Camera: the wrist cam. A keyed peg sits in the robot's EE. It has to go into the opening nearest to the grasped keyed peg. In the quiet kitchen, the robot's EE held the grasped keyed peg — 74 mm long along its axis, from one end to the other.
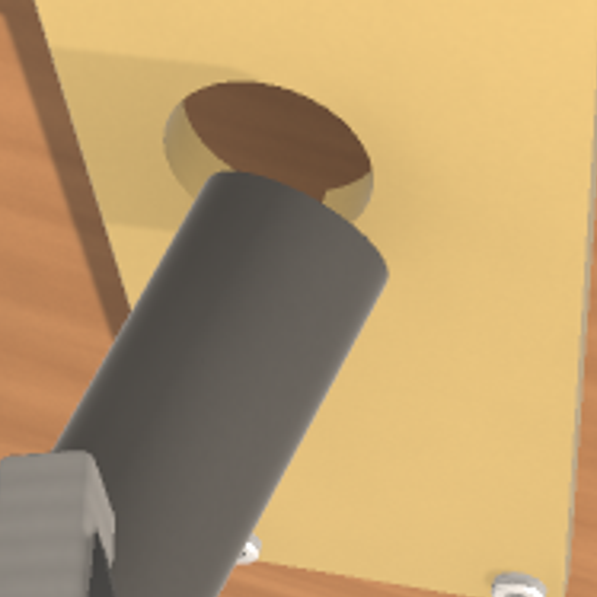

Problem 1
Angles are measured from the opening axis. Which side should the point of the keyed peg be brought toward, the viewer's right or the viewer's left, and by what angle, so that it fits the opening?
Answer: The viewer's left, 9.6°

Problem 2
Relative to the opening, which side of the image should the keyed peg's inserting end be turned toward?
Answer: Left

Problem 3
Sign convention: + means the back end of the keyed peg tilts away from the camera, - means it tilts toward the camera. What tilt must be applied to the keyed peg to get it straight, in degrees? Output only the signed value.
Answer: -18.4

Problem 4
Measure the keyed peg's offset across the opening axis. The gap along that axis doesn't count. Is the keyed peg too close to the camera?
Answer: Yes.

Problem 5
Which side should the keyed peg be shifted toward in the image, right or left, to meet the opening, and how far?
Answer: Left, 4.6 mm

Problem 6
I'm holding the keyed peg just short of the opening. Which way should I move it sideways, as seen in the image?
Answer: Left.

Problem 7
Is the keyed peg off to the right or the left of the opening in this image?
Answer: The right
